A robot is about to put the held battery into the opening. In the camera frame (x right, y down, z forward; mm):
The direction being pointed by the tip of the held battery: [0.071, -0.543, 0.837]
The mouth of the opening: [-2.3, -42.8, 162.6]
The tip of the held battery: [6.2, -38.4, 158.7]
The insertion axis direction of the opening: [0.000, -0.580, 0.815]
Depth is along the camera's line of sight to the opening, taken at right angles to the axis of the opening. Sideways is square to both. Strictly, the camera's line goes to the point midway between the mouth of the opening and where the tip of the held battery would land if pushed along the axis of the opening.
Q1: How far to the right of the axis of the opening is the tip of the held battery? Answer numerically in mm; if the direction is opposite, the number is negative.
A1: 8

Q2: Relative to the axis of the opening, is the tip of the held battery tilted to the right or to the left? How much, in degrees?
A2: right, 4°

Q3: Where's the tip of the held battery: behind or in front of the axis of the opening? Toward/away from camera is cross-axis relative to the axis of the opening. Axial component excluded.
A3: behind

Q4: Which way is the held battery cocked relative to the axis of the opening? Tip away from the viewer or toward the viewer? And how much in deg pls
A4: away, 3°
